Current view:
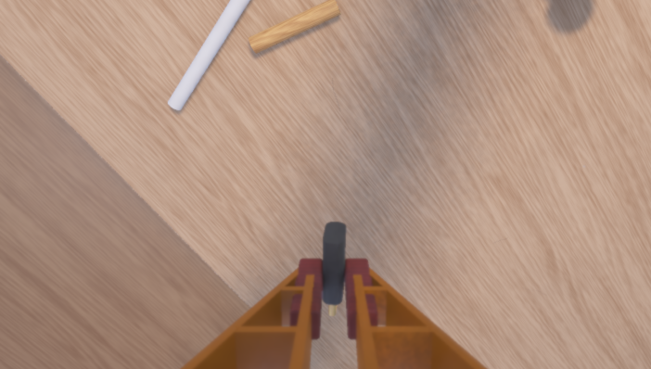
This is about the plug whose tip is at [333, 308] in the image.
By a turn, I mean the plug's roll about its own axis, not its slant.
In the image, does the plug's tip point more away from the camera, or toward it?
Away
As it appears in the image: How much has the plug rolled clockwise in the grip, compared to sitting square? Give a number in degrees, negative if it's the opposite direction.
+6.3
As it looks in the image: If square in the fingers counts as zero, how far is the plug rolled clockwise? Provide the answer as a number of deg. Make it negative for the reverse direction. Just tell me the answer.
+6.3
